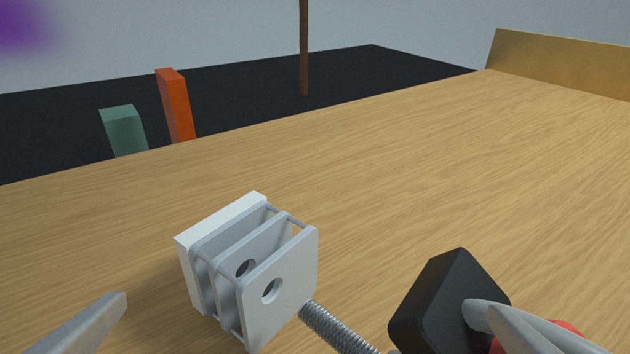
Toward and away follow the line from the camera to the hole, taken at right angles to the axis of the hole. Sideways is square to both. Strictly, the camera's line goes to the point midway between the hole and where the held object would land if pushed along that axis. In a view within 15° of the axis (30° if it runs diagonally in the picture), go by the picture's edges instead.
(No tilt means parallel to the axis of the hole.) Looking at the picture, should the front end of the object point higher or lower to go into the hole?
lower
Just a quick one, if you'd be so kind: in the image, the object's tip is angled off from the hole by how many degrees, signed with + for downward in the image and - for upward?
-4°
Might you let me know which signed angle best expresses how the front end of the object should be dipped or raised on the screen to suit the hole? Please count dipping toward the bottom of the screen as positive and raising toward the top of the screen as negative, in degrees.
+4°
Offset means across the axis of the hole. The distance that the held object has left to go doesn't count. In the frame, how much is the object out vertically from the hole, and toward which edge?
4 mm, toward the top edge
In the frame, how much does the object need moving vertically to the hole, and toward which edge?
4 mm, toward the bottom edge
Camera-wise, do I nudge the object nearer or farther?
nearer
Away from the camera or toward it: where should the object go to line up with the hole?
Toward it
